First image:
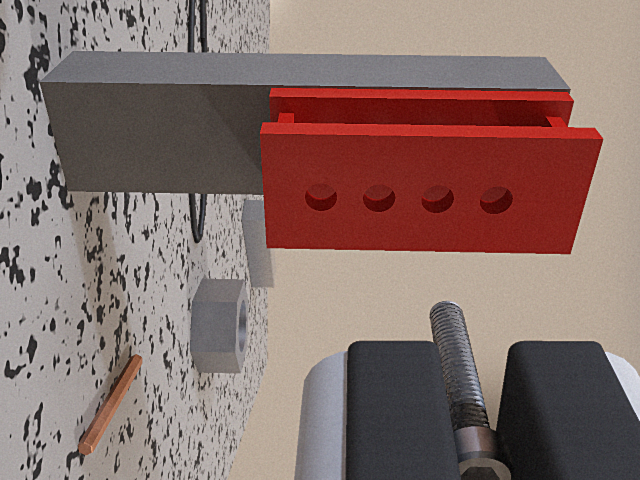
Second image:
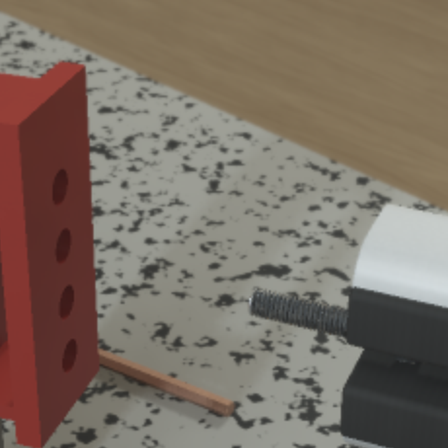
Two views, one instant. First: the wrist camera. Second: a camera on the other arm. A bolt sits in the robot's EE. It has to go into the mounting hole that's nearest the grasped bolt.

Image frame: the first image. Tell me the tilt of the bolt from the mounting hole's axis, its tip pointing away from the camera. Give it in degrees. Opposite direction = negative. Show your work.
Tip at (445, 313)
20 mm back along its center line: (466, 416)
If it were straight, that would be at (468, 423)
The difference has a component of 6.9 px closer to the camera
At about 5.44 px/mm, that's 6.9 / 5.44 = 1.3 mm
Its tail end leans asin(1.3 / 20) = 4° that way, so its tip points farther from the camera
Answer: 4
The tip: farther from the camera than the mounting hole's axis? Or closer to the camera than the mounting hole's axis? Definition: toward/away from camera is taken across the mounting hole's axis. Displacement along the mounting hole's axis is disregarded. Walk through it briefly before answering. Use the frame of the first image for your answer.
The first image: tip at (445, 313), mounting hole at (437, 199)
The second image: tip at (253, 301), mounting hole at (63, 246)
Let g be the gap along the axis, d the offset away from the first image's camera, and s the offset to the right in the first image
s ≈ -2.7 mm
In the first image it looks 16.5 mm out along the axis: 0.53 g + 0.85 d + 0.02 s = 16.5
In the second image it looks 32.0 mm out along the axis: 0.92 g + 0.25 d - 0.29 s = 32.0
Solving: g = 34.5 mm, d = -2.0 mm
Answer: closer
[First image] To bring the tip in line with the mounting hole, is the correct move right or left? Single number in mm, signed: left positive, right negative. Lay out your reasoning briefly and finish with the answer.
Tip at (445, 313), mounting hole at (437, 199)
Gap along the axis ≈ 34.4 mm
Pushed straight in, it lands at (421, 193)
Its miss has a component of 14.1 px left
Scale that way ≈ 5.29 px/mm
Offset = 14.1 / 5.29 = 2.7 mm
Answer: -2.7
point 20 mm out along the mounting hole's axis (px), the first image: (452, 261)
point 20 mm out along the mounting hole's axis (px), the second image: (173, 265)
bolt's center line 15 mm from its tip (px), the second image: (340, 321)
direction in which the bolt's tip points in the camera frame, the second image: [-0.92, -0.21, 0.32]
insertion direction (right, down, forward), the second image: [-0.95, -0.16, 0.28]
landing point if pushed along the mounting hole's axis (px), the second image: (61, 265)
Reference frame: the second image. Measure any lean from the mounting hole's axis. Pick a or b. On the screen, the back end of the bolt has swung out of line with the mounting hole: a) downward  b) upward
a
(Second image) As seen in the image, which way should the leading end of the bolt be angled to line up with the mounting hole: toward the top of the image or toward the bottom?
bottom
